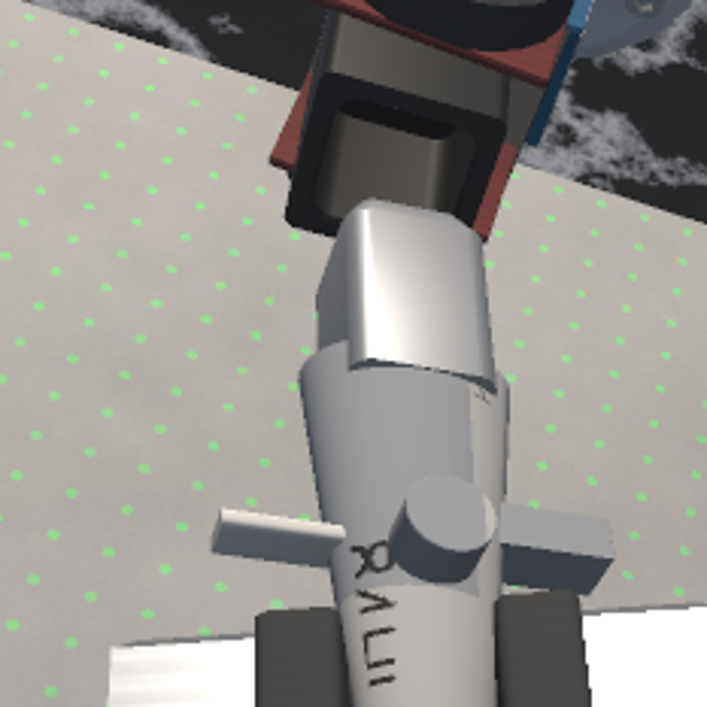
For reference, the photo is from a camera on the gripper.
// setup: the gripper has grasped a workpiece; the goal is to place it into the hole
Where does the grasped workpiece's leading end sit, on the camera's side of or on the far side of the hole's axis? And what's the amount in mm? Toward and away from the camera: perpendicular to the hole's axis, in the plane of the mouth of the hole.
far side, 1 mm
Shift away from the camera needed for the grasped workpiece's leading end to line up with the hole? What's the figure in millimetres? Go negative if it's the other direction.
-1
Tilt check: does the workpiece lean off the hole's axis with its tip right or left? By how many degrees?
left, 8°
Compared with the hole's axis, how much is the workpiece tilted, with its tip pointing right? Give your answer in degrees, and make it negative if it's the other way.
-8
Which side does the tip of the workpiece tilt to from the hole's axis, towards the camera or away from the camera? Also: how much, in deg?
towards, 6°
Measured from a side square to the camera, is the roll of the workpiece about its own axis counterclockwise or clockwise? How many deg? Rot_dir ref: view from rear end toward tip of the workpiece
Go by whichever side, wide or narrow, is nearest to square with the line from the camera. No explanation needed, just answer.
clockwise, 19°
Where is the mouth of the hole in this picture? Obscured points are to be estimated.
(392, 174)
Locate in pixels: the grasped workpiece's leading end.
(396, 245)
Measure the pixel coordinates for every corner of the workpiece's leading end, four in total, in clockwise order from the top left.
(359, 196), (463, 217), (430, 291), (331, 273)
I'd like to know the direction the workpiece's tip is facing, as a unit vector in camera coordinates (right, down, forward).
[-0.05, -0.84, 0.54]
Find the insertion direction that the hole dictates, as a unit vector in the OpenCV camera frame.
[0.07, -0.77, 0.64]
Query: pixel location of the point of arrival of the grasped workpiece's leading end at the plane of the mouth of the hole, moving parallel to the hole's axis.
(403, 190)
